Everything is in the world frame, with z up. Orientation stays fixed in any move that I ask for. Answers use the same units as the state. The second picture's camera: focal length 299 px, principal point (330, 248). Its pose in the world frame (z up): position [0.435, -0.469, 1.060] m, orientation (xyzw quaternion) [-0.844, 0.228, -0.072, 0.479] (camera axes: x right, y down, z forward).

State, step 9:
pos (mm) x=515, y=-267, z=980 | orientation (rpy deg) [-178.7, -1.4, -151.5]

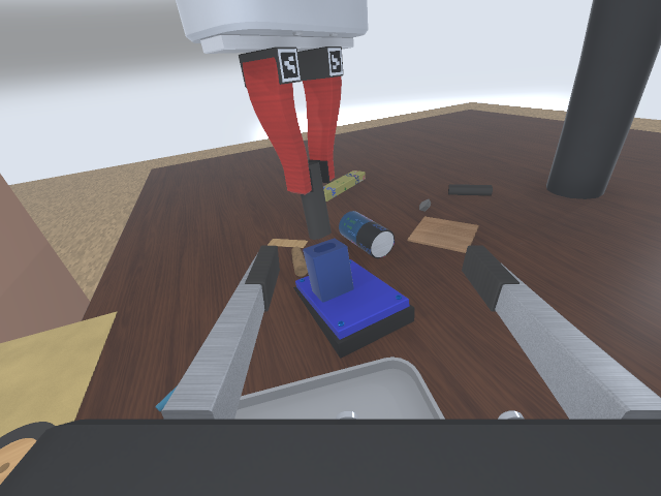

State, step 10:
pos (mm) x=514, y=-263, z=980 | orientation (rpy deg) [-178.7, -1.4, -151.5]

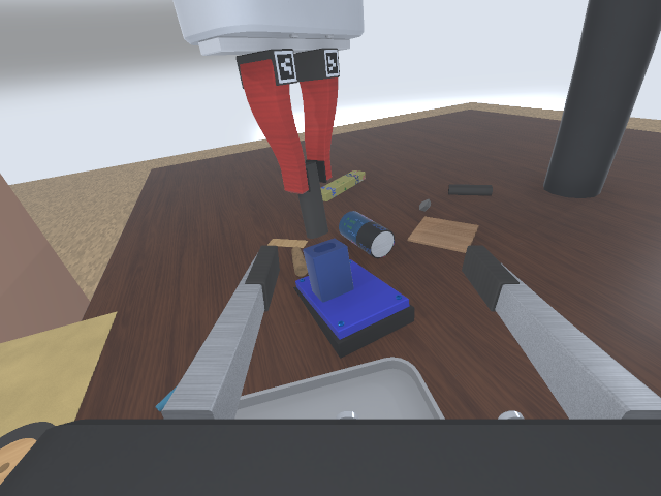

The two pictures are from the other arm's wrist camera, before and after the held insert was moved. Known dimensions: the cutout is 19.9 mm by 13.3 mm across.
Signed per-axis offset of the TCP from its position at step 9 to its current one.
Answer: x=-1, y=4, z=0

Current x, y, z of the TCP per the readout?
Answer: x=514, y=-263, z=980
